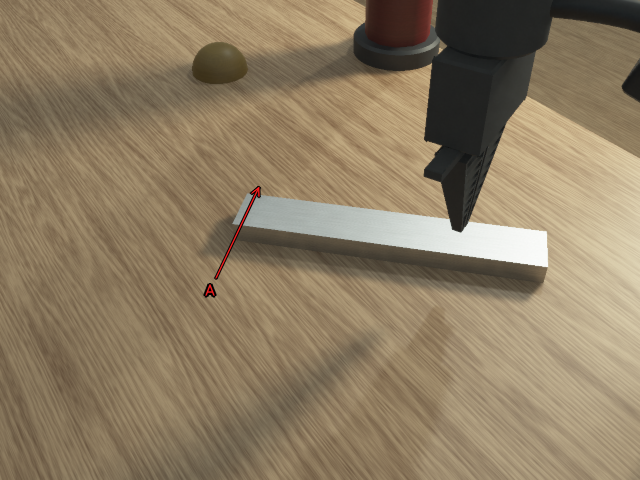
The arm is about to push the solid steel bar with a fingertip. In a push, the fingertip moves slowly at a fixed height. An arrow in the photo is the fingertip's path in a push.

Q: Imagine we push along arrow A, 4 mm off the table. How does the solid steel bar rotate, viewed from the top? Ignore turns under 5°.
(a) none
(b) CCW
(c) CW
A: c

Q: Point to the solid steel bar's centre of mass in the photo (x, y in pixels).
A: (387, 235)
